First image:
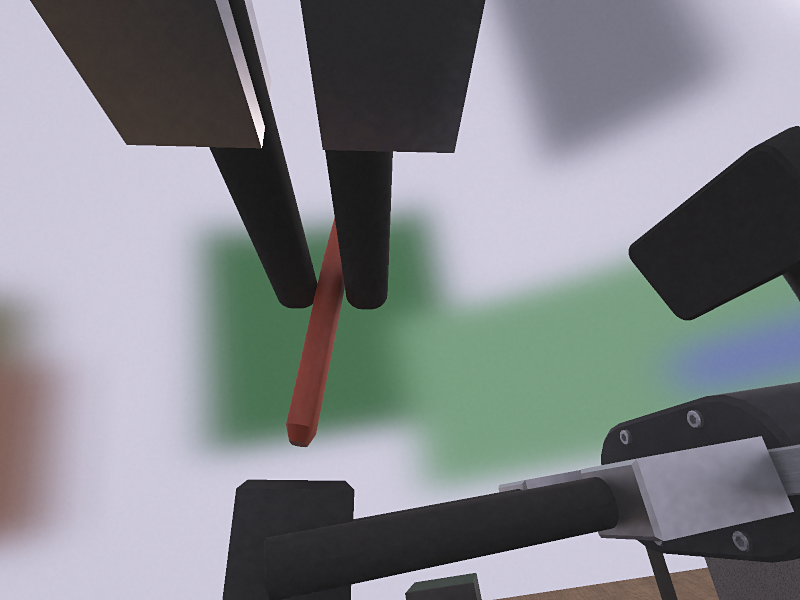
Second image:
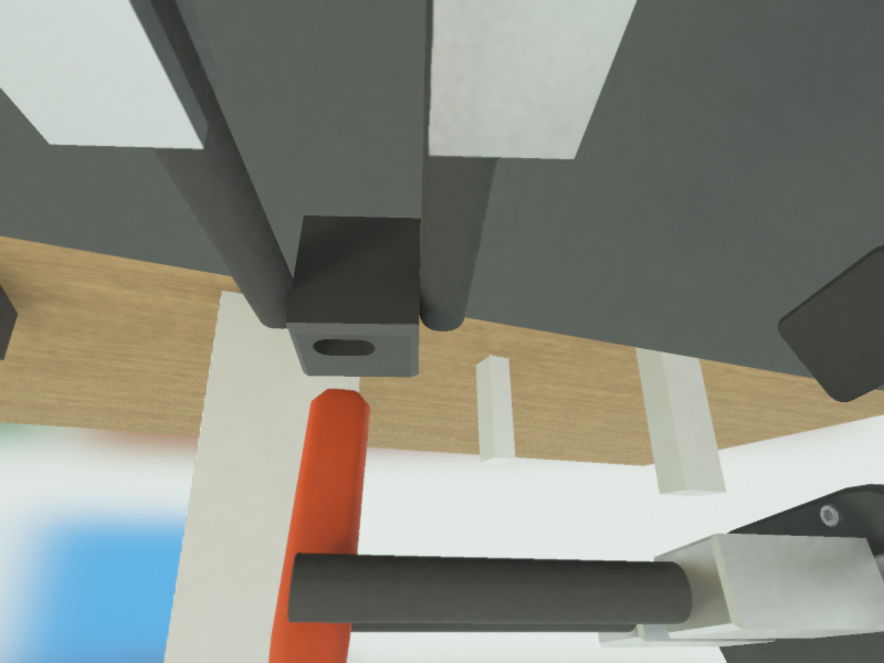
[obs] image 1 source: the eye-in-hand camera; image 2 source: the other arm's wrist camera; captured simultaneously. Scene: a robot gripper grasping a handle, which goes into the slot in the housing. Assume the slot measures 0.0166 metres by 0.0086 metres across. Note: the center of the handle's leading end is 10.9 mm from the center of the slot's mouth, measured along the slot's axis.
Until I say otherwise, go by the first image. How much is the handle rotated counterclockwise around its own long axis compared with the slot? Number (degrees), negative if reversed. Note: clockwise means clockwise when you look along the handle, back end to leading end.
-8

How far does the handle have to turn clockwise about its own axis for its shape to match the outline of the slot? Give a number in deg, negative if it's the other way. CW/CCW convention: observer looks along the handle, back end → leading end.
-8

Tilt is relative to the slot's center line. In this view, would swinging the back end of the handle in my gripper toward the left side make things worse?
No

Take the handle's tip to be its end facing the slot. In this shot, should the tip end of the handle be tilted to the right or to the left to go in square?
It should be tilted to the right.

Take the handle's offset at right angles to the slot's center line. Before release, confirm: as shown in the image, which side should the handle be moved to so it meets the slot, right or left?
Right

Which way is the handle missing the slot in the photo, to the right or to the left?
It's missing it to the left.
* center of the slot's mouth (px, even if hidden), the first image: (316, 485)
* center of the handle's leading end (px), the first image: (298, 444)
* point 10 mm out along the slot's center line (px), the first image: (318, 447)
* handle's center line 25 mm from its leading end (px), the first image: (316, 360)
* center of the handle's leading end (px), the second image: (342, 393)
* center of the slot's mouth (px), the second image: (344, 347)
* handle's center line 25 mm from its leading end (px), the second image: (330, 482)
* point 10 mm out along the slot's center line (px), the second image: (340, 381)
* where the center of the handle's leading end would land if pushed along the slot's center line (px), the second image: (345, 358)
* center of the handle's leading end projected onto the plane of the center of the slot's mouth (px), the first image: (295, 485)
